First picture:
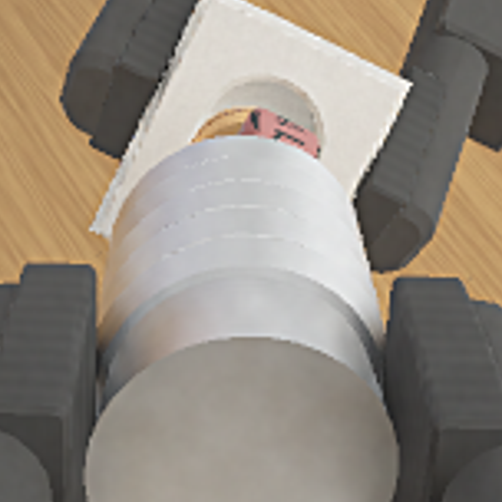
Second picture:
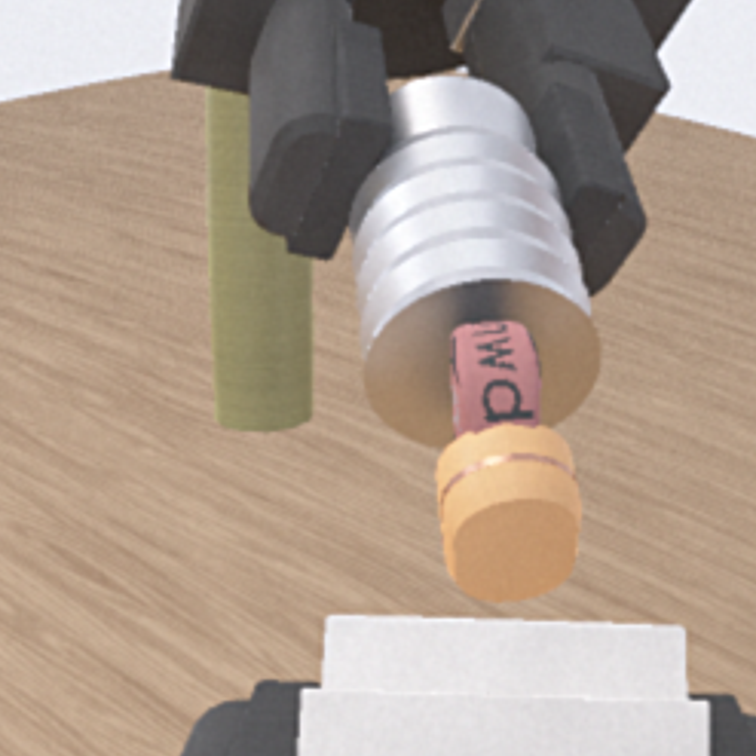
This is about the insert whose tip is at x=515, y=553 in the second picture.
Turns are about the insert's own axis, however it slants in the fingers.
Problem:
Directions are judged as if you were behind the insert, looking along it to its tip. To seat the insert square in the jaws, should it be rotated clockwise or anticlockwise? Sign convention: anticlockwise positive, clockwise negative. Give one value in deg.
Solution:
25
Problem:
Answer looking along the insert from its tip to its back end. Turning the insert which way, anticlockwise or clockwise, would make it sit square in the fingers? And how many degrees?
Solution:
25 degrees clockwise
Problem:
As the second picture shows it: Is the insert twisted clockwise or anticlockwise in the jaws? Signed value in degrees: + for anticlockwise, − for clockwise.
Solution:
25
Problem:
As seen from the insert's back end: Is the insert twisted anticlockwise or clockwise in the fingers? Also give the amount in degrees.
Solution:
25 degrees clockwise
